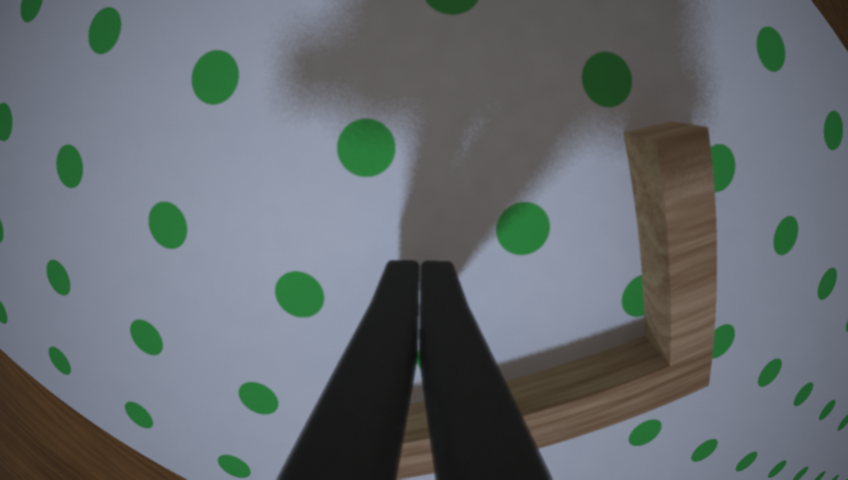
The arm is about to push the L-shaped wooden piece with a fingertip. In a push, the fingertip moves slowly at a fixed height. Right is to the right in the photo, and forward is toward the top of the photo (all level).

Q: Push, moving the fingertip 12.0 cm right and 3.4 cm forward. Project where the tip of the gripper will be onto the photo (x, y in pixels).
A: (788, 183)

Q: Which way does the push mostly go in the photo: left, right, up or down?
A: right

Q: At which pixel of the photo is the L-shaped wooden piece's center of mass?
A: (588, 356)

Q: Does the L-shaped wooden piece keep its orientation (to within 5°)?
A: No

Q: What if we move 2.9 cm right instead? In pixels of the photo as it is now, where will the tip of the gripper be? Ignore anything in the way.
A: (528, 290)

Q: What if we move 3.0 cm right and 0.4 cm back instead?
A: (528, 302)

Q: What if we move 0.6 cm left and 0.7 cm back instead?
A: (398, 315)
